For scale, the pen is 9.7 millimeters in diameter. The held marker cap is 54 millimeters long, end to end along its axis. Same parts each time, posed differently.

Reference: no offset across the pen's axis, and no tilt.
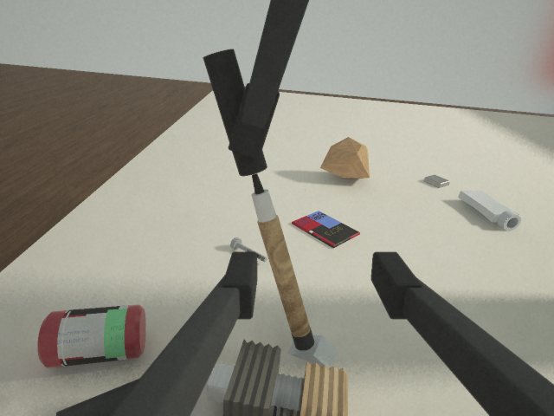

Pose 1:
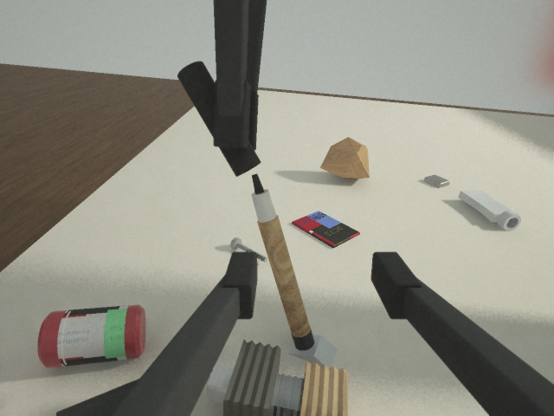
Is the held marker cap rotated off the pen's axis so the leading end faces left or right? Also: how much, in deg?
right, 13.7 degrees
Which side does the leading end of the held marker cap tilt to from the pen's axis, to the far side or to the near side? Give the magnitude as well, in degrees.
near side, 15.0 degrees
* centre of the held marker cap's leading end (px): (248, 169)
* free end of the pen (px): (254, 174)
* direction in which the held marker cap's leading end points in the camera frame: [0.50, 0.86, 0.06]

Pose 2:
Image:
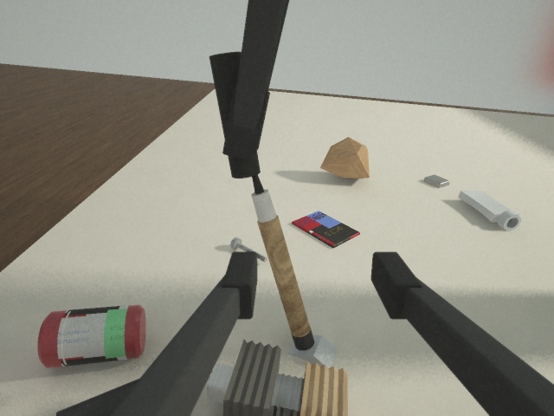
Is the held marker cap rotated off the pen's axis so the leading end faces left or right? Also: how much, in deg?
left, 6.9 degrees
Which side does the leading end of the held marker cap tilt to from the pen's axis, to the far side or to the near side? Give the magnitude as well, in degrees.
far side, 1.2 degrees
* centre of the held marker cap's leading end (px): (246, 174)
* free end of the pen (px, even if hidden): (254, 174)
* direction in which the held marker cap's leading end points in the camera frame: [0.14, 0.94, 0.32]

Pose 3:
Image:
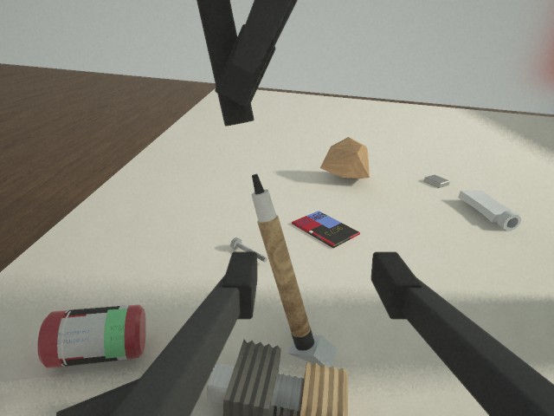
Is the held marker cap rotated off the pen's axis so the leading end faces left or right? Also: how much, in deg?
left, 4.6 degrees
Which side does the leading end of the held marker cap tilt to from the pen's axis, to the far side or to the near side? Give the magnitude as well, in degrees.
near side, 3.0 degrees
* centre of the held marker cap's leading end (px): (239, 123)
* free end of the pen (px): (254, 174)
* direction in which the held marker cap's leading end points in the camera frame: [0.19, 0.95, 0.26]

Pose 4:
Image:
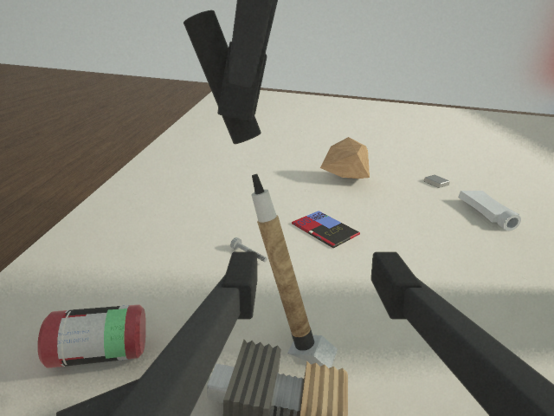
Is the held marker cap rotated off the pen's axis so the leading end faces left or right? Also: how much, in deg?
right, 5.5 degrees
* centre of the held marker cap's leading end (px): (247, 138)
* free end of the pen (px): (254, 174)
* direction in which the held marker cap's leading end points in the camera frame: [0.35, 0.89, 0.31]

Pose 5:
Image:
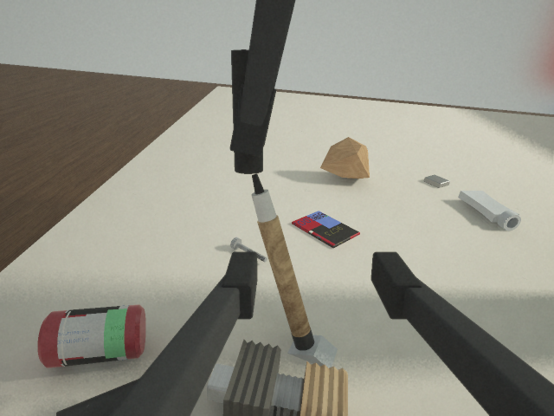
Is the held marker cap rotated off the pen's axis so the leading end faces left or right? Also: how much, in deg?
left, 15.5 degrees
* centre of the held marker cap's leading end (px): (248, 170)
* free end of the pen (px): (254, 174)
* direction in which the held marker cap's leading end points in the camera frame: [-0.01, 0.95, 0.31]

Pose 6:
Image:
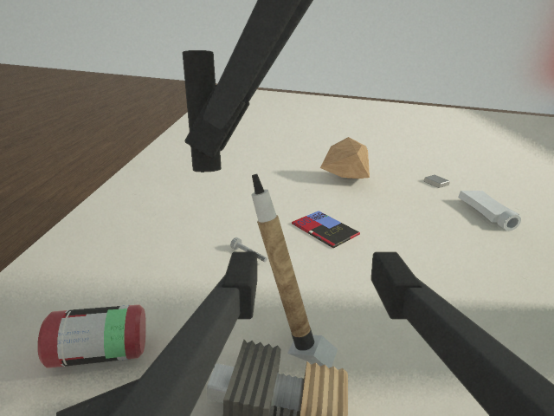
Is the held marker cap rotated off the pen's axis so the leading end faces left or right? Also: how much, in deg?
left, 13.9 degrees
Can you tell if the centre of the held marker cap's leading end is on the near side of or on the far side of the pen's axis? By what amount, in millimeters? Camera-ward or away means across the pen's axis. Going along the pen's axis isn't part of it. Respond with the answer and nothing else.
far side, 10 mm
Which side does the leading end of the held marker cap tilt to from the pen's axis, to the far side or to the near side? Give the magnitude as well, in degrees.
near side, 0.9 degrees
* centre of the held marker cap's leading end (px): (207, 169)
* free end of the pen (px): (254, 174)
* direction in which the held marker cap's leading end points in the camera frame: [0.03, 0.96, 0.26]

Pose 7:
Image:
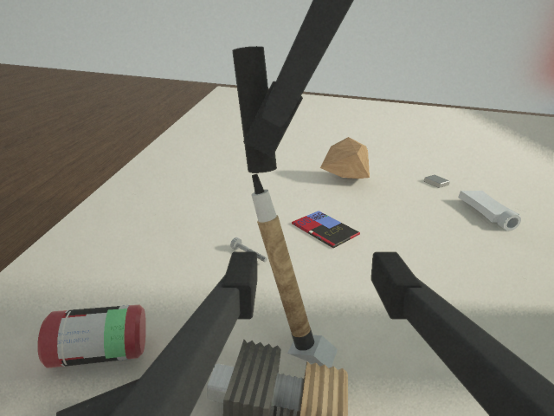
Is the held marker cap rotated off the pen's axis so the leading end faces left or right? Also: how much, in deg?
left, 9.2 degrees
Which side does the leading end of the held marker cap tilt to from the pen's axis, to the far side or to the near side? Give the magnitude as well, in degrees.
near side, 1.7 degrees
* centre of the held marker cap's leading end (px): (262, 170)
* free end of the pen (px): (254, 174)
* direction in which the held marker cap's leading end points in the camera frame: [0.10, 0.96, 0.27]
